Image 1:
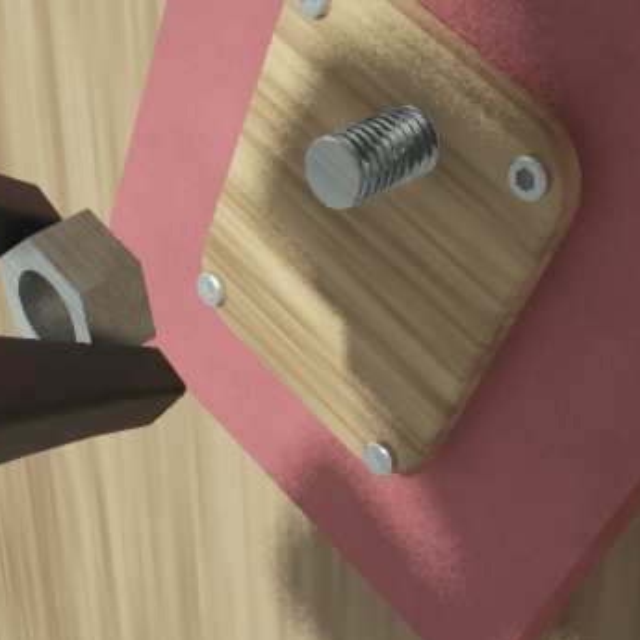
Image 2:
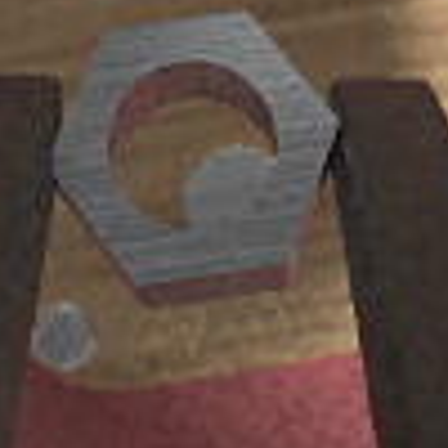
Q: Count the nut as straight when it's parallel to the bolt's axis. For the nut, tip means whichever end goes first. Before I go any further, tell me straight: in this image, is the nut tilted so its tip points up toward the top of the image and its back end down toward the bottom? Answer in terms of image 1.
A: Yes

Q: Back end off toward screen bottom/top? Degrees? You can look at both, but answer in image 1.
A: Toward screen bottom, 5°

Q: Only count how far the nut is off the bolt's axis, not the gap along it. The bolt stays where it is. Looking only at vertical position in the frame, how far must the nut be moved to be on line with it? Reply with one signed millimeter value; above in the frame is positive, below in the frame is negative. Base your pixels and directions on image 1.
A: +1.8 mm

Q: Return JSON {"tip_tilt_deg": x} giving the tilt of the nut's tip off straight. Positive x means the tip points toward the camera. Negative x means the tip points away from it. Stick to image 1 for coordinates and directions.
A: {"tip_tilt_deg": 5}

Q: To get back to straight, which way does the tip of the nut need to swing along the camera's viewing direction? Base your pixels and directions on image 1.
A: Away from the camera

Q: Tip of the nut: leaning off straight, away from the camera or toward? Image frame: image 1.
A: Toward

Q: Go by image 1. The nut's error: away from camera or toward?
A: Toward the camera.

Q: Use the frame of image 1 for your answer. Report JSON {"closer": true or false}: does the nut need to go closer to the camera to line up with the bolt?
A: {"closer": false}

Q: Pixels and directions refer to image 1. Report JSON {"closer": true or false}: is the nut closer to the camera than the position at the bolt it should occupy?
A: {"closer": true}
